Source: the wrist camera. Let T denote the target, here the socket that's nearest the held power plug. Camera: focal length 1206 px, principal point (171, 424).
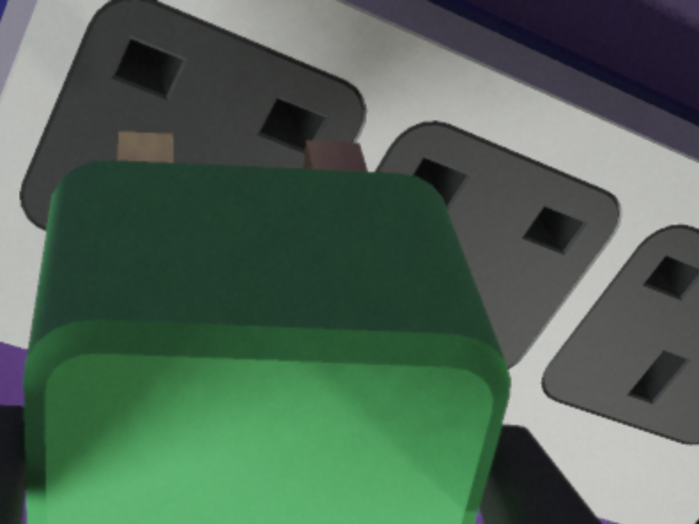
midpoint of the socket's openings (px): (192, 158)
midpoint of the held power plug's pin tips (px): (231, 222)
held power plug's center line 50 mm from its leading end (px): (255, 490)
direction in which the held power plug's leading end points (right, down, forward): [0.00, -0.62, 0.79]

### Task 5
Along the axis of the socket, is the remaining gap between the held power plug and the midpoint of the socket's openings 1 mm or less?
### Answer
no
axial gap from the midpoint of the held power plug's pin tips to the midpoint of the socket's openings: 23 mm
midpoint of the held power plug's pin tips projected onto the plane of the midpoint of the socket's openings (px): (202, 139)

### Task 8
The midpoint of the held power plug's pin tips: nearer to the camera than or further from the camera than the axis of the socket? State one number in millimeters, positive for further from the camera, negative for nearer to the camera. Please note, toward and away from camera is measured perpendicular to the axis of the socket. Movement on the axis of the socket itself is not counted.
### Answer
-2

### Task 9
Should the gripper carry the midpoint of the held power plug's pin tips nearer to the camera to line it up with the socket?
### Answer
no

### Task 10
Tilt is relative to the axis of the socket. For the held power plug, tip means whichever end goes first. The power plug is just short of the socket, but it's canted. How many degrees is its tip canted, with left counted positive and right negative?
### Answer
-7°

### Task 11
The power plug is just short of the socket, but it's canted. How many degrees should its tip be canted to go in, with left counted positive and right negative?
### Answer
+7°

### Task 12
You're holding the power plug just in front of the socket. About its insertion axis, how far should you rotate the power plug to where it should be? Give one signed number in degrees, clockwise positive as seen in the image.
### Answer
+22°

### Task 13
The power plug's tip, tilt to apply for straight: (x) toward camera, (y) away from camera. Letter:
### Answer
x

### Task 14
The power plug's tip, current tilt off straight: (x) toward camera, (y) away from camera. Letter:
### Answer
y

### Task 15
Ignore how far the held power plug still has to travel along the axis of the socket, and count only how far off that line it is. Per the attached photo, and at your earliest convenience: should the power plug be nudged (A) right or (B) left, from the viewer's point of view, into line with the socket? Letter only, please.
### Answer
B

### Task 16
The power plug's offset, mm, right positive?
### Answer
2 mm
